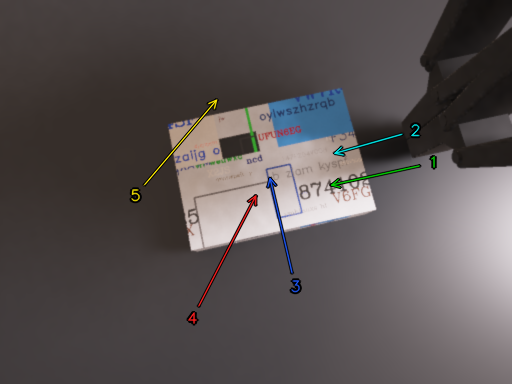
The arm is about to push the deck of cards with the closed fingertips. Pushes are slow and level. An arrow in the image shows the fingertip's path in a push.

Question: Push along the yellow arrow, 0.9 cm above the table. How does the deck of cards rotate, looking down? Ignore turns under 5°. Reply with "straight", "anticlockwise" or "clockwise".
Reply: clockwise
